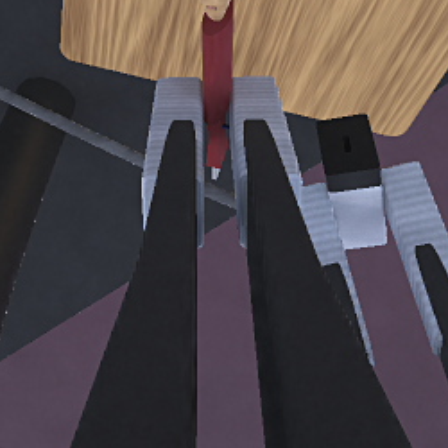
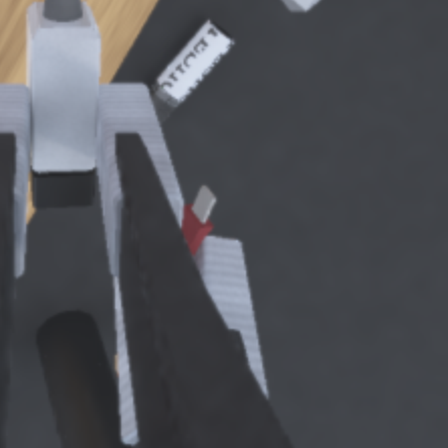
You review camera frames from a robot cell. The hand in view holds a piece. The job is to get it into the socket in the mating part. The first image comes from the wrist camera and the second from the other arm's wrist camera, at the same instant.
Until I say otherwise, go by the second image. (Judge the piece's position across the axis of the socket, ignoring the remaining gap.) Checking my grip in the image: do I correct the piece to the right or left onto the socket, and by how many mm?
Left, 30.6 mm
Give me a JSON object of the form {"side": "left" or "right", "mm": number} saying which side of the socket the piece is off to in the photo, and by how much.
{"side": "right", "mm": 30.6}
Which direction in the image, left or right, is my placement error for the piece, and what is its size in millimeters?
Right, 30.6 mm
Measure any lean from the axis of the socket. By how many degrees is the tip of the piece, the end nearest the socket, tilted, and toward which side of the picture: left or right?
14° to the right
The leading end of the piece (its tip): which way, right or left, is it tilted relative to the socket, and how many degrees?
Right, 14°
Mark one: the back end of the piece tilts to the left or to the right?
left
